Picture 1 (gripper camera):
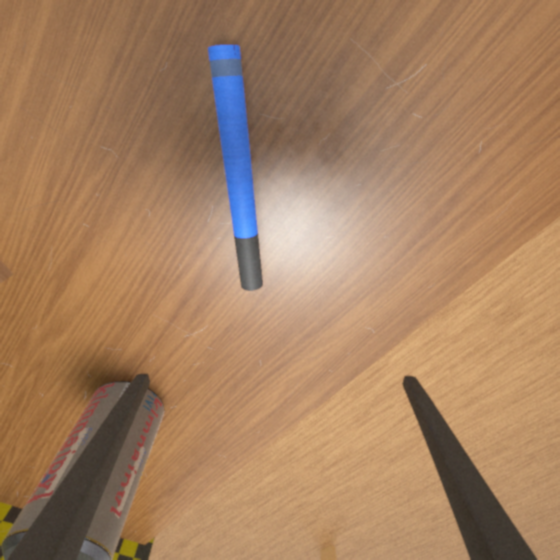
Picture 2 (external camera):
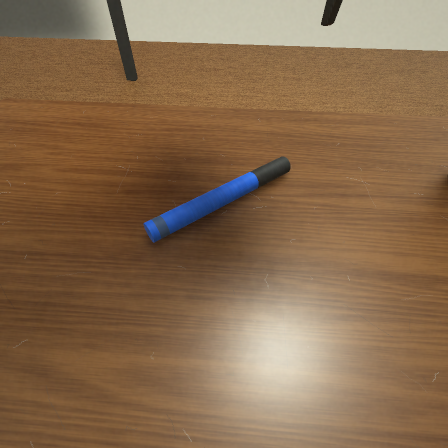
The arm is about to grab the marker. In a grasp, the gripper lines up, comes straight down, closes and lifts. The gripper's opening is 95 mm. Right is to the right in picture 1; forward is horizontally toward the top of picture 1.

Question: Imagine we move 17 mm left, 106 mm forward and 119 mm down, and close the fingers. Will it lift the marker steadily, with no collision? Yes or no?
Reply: Yes
